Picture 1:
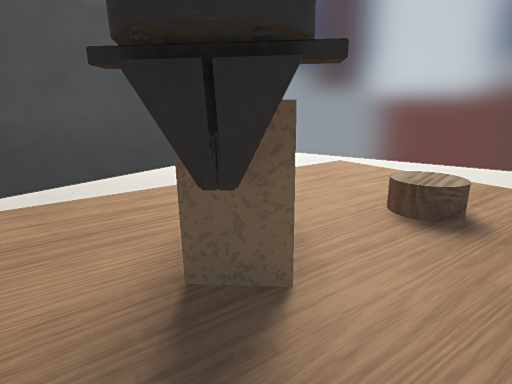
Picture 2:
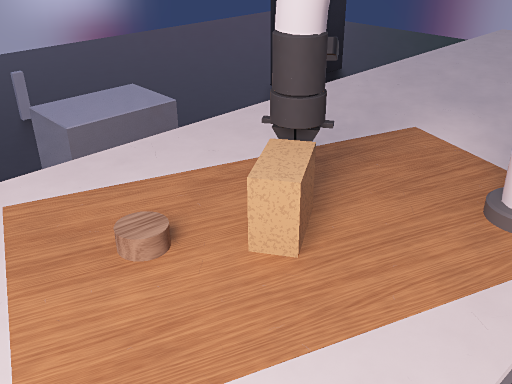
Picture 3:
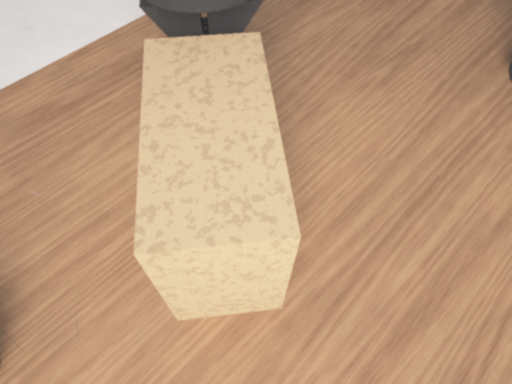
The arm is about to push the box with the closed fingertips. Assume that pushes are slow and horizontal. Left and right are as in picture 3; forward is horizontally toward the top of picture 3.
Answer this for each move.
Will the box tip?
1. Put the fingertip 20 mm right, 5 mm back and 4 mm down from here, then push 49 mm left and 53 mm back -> No.
